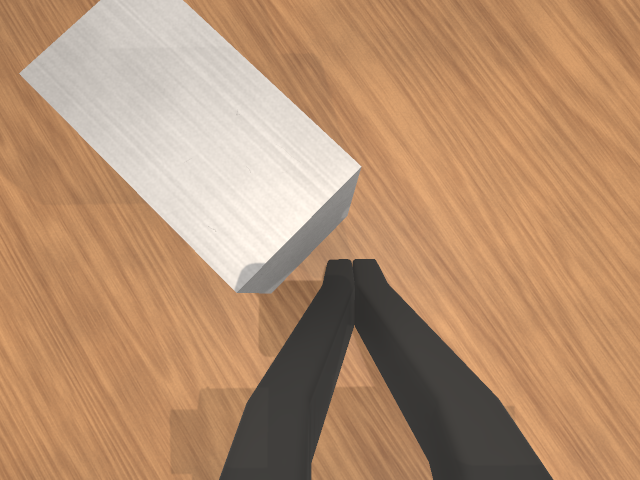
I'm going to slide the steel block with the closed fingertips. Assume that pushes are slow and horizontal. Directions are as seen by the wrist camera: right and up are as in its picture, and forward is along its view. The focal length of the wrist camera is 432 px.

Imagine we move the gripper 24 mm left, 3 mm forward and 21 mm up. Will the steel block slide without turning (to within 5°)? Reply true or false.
true

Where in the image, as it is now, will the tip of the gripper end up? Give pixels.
(286, 224)
